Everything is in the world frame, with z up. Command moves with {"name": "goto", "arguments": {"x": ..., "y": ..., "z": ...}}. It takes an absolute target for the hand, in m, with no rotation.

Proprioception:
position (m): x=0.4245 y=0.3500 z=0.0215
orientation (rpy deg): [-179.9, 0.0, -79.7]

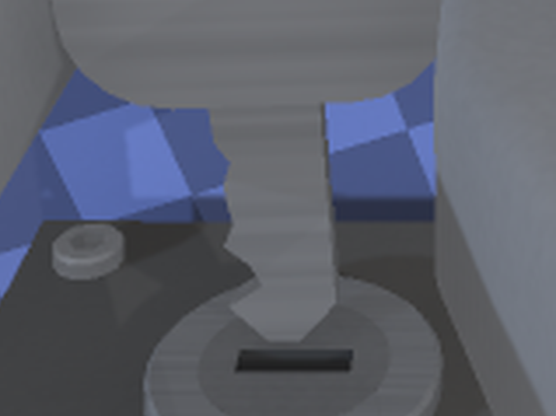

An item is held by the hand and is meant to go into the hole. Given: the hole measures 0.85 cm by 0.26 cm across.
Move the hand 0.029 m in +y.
{"name": "goto", "arguments": {"x": 0.4245, "y": 0.3790, "z": 0.0215}}
